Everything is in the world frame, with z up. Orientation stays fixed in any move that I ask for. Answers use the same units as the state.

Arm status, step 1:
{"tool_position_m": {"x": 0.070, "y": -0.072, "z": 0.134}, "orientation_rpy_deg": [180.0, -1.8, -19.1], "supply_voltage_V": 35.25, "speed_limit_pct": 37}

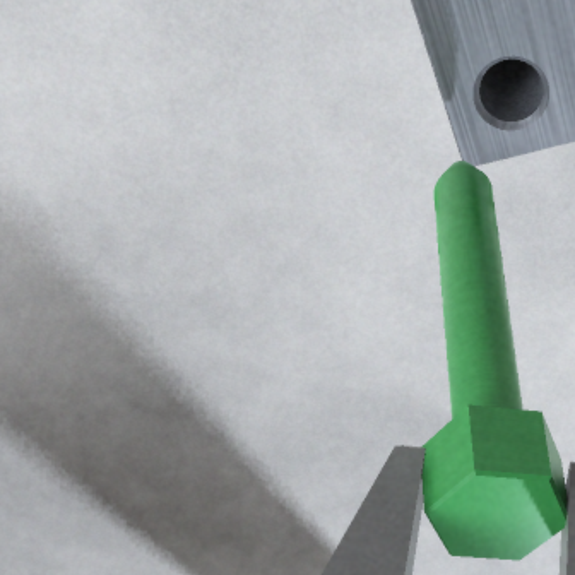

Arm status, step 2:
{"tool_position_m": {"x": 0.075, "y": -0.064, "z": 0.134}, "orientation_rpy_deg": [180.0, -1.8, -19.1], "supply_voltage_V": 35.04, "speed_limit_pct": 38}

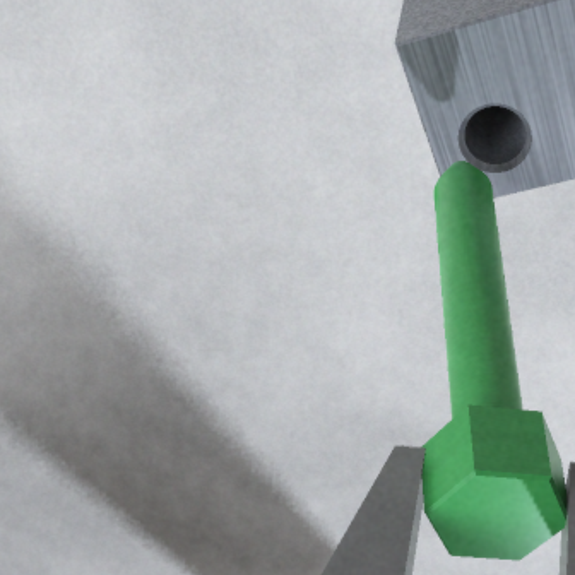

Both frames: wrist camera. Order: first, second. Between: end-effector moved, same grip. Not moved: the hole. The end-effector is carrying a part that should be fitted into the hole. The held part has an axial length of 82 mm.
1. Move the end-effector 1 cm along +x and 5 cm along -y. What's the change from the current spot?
{"x": 0.010, "y": -0.050, "z": 0.000}

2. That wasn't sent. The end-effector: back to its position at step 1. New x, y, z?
{"x": 0.070, "y": -0.072, "z": 0.134}
